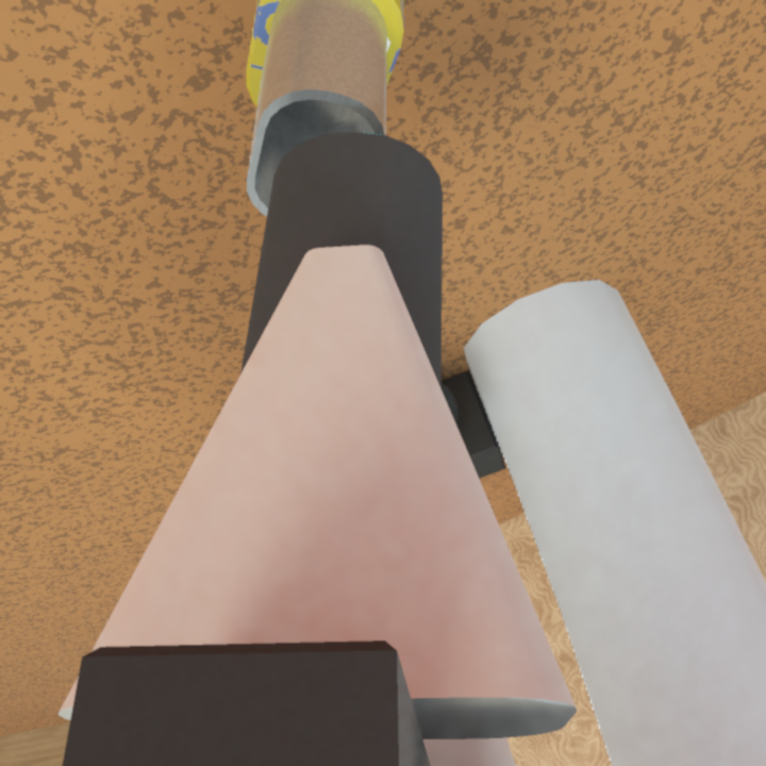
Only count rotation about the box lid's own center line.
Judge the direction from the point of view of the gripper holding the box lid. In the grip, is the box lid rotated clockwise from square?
yes
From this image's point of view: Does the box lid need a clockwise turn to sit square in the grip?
no
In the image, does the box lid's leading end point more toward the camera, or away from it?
away
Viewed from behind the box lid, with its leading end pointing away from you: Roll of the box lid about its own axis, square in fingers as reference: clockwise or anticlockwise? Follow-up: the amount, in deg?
3° clockwise
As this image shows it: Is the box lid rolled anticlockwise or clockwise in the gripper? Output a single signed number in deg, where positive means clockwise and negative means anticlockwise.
3
